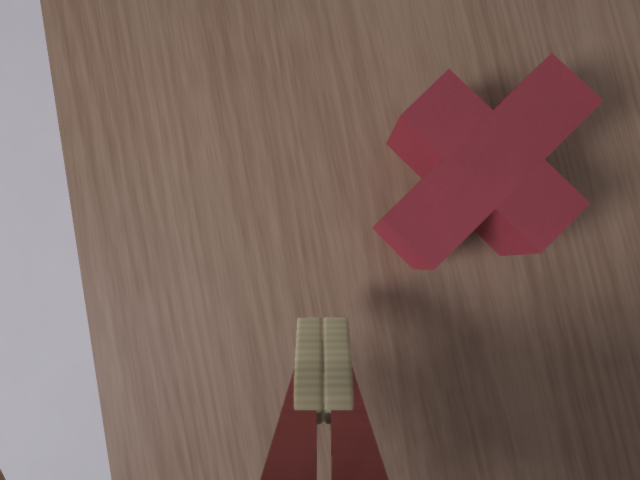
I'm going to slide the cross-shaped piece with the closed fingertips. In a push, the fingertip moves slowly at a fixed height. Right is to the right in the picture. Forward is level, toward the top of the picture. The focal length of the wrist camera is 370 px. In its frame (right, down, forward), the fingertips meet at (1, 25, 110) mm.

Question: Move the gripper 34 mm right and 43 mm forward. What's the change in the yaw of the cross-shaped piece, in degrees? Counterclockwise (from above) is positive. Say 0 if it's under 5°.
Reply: -7

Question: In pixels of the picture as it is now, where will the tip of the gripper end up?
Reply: (433, 181)
